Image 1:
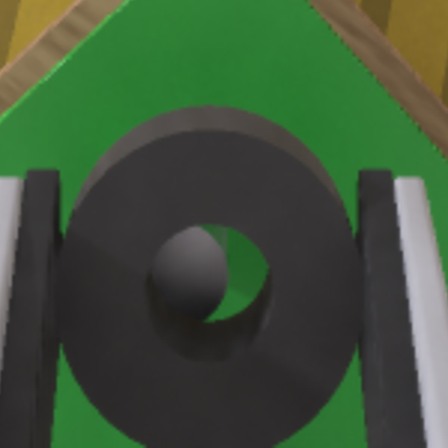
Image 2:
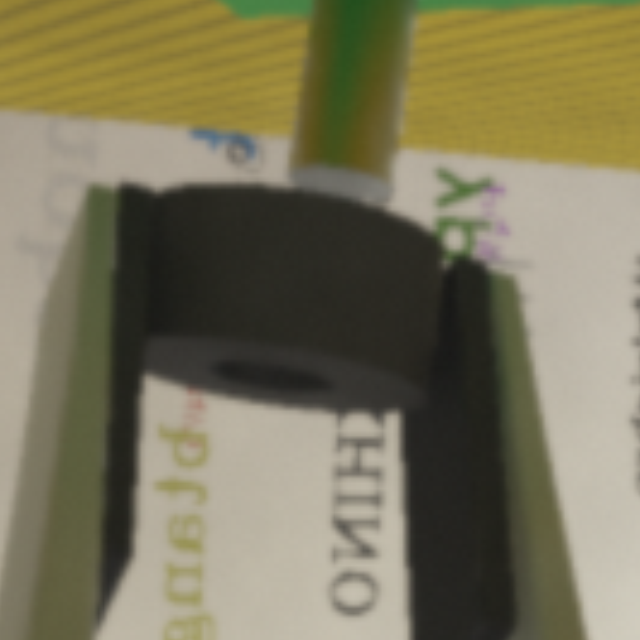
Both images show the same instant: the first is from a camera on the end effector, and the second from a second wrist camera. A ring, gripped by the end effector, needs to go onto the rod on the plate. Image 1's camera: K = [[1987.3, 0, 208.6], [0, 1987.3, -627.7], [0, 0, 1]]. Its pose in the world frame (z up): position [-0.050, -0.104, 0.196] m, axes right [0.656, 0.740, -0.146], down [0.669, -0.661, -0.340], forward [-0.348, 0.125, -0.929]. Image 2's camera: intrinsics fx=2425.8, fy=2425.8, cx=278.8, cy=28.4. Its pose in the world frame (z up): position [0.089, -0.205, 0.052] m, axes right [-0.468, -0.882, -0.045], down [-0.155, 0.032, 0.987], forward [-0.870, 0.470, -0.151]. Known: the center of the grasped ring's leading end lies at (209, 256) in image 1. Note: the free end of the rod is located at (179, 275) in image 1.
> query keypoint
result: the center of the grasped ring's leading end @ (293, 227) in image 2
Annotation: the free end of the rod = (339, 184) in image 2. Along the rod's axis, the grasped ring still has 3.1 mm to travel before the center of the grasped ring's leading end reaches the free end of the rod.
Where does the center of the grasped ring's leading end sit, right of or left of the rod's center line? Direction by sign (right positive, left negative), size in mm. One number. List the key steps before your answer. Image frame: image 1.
Leading end at (209, 256), rod at (179, 275)
Gap along the axis ≈ 3.1 mm
Pushed straight on, it lands at (209, 245)
Its miss has a component of 29.9 px right
Scale that way ≈ 13.55 px/mm
Offset = 29.9 / 13.55 = 2.2 mm
Answer: 2.2
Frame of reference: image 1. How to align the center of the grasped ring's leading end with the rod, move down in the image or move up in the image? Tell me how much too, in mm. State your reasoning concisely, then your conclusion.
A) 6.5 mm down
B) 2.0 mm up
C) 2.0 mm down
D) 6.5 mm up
Leading end at (209, 256), rod at (179, 275)
Gap along the axis ≈ 3.1 mm
Pushed straight on, it lands at (209, 245)
Its miss has a component of 29.3 px up in the image
Scale that way ≈ 14.44 px/mm
Offset = 29.3 / 14.44 = 2.0 mm
Answer: C
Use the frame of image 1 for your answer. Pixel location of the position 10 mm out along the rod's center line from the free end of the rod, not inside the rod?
(177, 313)
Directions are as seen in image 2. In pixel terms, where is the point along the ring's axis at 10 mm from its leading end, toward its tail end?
(271, 372)
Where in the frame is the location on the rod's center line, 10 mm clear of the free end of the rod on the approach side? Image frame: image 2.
(318, 328)
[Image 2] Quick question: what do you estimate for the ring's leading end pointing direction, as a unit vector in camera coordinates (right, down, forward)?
[0.15, -0.93, 0.33]
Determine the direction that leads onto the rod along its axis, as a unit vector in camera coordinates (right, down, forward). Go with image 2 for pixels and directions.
[0.15, -0.93, 0.34]
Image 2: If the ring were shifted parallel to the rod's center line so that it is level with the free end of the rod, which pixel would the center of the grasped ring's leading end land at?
(300, 184)
